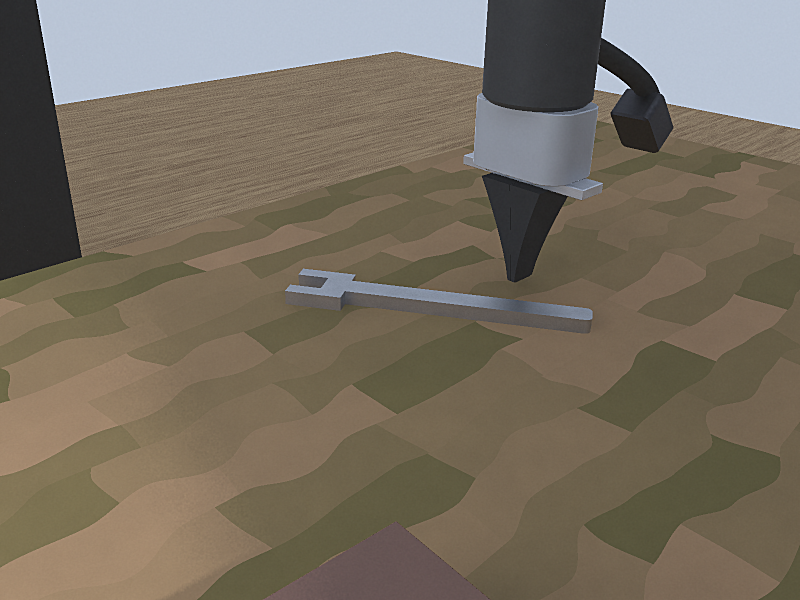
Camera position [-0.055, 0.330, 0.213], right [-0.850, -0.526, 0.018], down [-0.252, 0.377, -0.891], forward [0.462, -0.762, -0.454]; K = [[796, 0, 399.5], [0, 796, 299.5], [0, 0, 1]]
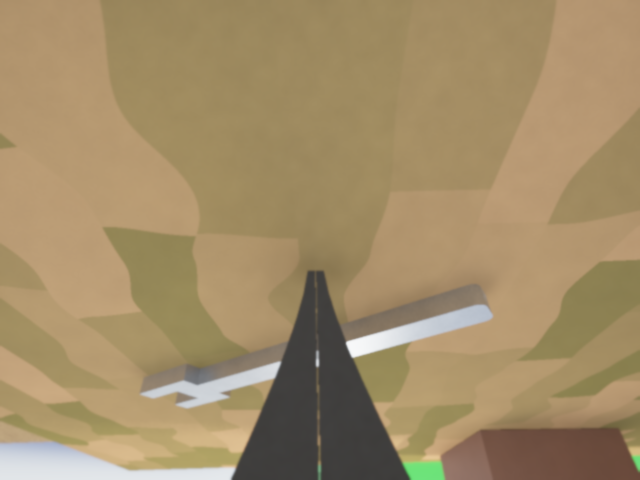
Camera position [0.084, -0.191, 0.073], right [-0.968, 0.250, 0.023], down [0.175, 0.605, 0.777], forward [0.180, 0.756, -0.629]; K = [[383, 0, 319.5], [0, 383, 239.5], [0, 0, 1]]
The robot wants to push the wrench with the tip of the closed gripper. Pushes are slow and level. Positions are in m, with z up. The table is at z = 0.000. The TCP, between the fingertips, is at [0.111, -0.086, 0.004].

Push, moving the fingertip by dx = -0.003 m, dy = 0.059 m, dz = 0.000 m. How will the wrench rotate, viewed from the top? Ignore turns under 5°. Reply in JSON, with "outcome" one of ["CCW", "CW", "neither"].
{"outcome": "CW"}
